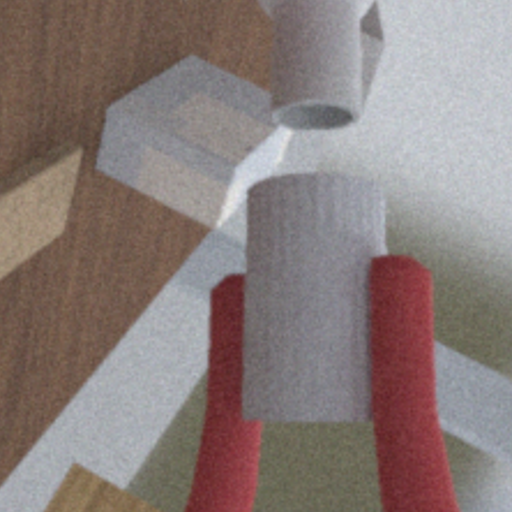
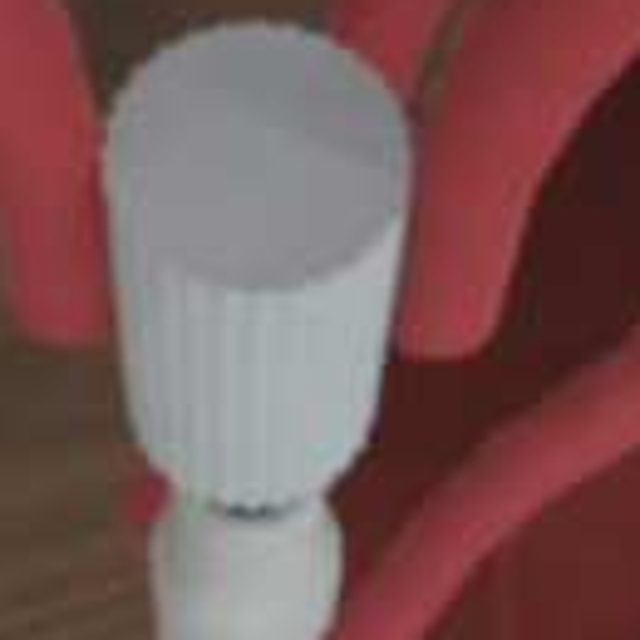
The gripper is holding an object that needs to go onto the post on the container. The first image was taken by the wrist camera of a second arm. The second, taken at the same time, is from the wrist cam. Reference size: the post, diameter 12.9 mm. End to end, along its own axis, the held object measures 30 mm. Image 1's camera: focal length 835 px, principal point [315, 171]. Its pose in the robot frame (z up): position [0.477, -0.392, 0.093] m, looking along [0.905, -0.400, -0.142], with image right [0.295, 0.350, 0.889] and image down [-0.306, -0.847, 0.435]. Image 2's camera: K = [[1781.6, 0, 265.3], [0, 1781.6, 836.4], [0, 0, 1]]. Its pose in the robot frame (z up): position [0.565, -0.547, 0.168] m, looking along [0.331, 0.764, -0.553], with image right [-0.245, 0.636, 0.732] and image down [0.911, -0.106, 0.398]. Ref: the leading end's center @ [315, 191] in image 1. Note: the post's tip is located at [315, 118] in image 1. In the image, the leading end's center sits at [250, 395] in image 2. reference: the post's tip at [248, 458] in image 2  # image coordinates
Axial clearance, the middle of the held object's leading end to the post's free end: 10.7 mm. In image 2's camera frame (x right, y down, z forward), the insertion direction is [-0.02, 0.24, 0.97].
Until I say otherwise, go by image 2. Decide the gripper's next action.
It's lined up and straight, so slide it straight on.

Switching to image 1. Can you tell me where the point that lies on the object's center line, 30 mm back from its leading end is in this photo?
[315, 419]

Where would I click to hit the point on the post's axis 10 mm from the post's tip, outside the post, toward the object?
[315, 186]

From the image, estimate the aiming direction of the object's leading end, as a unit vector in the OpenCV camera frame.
[0.00, -0.96, 0.28]

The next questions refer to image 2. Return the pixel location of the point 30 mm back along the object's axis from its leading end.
[257, 156]

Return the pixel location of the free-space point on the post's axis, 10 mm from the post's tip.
[250, 400]

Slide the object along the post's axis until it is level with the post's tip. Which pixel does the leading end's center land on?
[248, 458]

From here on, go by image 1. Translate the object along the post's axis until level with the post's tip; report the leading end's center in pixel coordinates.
[315, 118]

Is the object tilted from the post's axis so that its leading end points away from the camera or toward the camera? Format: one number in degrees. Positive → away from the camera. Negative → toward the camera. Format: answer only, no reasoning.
0
